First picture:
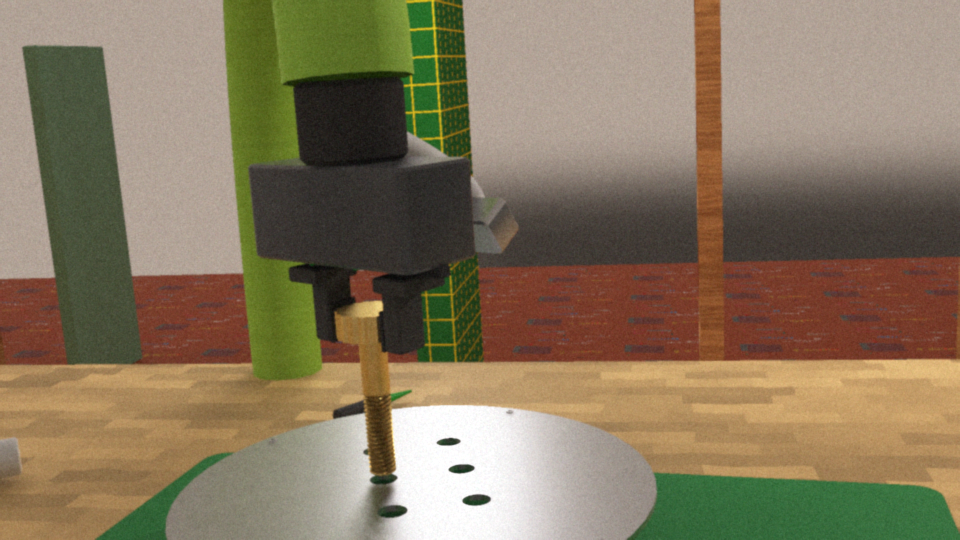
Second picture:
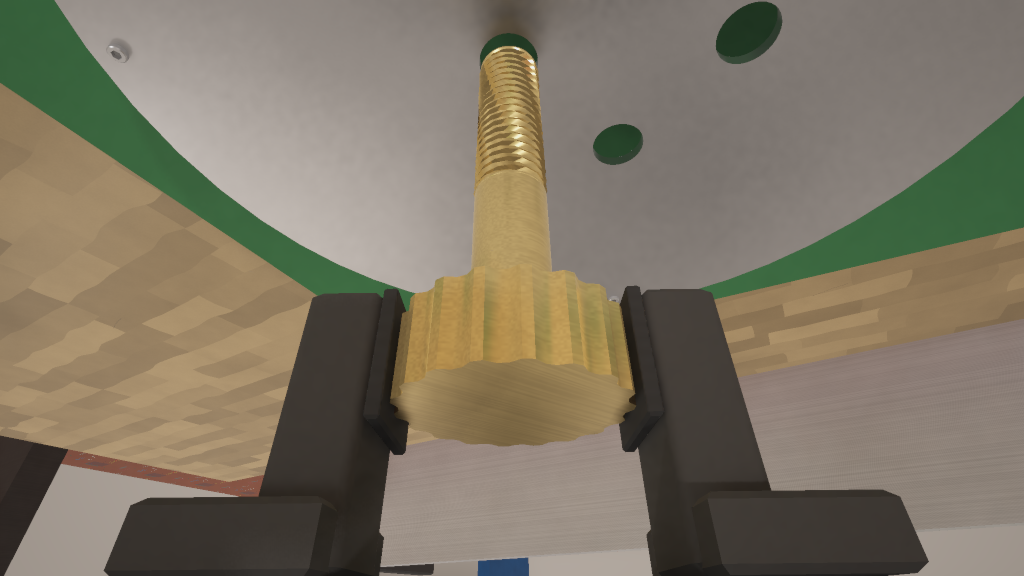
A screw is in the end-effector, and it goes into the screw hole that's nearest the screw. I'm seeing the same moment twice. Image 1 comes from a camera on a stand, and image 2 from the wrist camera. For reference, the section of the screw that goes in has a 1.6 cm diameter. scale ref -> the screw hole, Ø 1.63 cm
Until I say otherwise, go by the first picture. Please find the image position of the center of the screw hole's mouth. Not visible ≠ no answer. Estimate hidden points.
(383, 478)

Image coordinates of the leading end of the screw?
(383, 470)

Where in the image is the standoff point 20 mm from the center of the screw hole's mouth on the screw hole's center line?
(381, 445)

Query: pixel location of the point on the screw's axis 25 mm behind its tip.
(379, 428)

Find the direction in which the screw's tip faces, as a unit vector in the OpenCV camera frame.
[0.06, 0.98, 0.20]

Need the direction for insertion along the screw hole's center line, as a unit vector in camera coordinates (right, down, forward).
[0.06, 0.98, 0.20]

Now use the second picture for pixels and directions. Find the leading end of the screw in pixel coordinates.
(509, 73)

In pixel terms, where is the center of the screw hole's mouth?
(508, 63)

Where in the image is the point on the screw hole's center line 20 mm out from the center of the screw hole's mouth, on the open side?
(509, 106)

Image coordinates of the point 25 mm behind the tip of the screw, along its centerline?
(509, 132)

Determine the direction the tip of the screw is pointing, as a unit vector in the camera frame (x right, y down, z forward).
[-0.01, -0.83, 0.56]

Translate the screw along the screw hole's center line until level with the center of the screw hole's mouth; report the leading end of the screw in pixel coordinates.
(508, 63)

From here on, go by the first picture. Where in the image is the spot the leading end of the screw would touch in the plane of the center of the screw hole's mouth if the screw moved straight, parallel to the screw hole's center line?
(383, 478)
